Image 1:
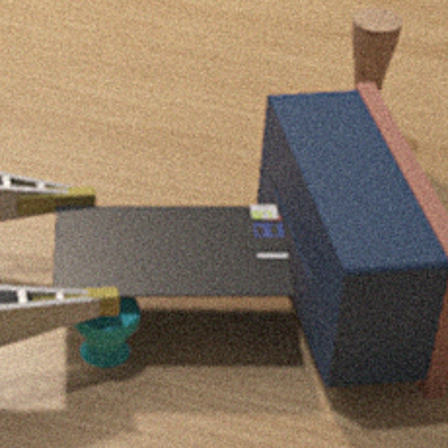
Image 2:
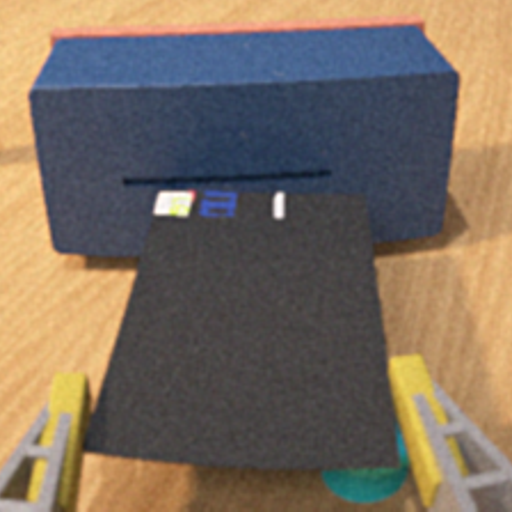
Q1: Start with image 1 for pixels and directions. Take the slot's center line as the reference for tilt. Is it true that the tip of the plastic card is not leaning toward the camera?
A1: No

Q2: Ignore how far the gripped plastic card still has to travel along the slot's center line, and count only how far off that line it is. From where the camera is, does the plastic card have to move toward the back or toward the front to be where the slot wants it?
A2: back

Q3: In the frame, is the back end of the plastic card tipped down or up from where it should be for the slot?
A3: up

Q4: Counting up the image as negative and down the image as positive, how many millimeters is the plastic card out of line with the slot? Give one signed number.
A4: +8 mm

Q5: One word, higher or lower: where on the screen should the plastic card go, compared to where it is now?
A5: higher

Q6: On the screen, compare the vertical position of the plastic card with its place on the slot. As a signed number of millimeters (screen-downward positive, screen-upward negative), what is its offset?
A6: +8 mm
